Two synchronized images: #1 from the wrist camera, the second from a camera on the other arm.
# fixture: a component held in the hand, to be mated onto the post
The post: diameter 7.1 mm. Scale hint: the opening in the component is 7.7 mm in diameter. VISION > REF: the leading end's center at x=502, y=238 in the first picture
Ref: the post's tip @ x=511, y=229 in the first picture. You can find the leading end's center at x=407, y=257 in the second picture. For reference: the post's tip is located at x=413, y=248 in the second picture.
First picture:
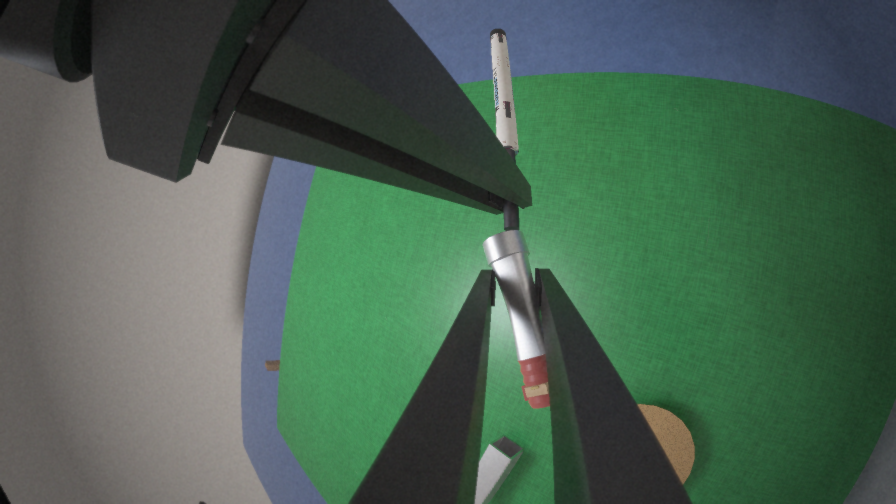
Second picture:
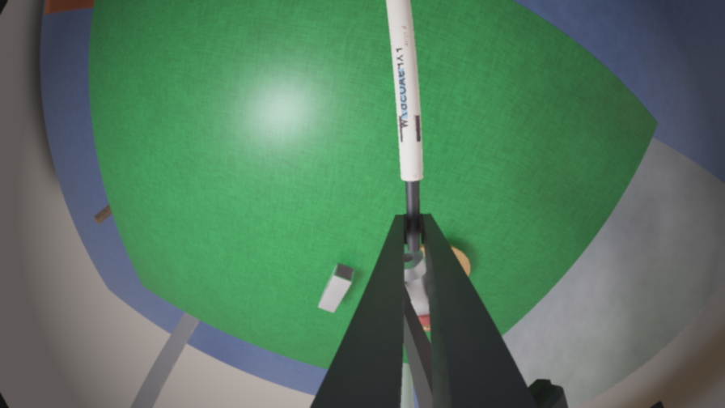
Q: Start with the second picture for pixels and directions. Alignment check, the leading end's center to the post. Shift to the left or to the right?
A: Right
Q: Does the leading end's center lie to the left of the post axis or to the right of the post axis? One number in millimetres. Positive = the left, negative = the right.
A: 3.7
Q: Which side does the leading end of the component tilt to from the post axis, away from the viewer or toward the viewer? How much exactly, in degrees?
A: 9° toward
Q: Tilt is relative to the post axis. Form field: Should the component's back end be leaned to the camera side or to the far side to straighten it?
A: The back end should be leaned 9° to the camera side.
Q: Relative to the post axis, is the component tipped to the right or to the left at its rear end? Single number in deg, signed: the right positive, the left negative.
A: 13
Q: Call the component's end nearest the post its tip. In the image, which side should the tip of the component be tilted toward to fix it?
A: Right
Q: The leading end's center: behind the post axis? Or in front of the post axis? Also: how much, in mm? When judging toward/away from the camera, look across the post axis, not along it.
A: 2.1 mm in front
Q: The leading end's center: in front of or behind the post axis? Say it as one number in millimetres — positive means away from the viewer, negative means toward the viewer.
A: -2.1
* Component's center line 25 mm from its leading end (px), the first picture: x=519, y=292
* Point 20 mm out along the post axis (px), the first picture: x=513, y=272
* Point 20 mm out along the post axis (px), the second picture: x=413, y=275
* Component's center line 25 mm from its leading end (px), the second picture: x=416, y=284
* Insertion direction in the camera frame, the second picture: [-0.09, -0.91, -0.40]
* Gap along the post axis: 4.5 mm
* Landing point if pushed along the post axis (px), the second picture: x=407, y=250
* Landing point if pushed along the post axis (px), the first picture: x=502, y=229
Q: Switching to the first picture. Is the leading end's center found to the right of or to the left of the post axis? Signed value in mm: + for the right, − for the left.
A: -4.2
